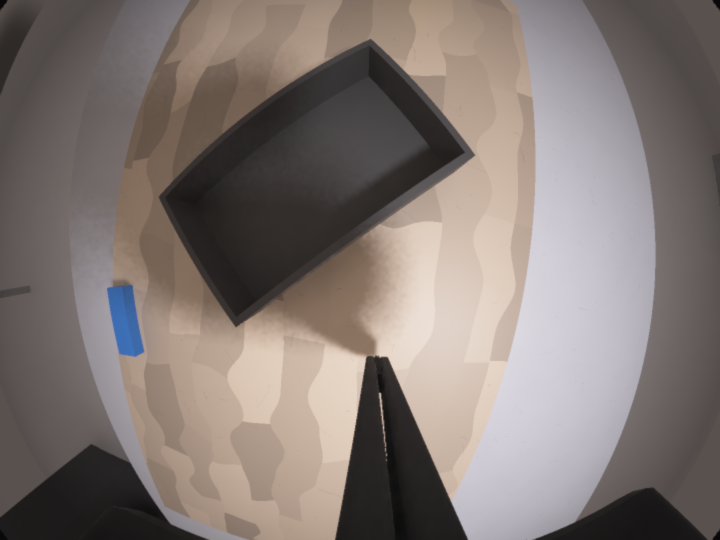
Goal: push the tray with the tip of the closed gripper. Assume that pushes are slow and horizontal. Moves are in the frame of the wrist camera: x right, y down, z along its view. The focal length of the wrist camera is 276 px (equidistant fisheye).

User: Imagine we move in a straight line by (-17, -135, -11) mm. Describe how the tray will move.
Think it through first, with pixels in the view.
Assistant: The push goes from (376, 363) to (345, 124).
In the view, it goes mostly up.
The center of mass is at (308, 177).
The push's line passes right of the center of mass.
Pushing up, right of the center of mass, turns it counterclockwise.
Answer: It slides, and turns counterclockwise by about 35° (seen from above).
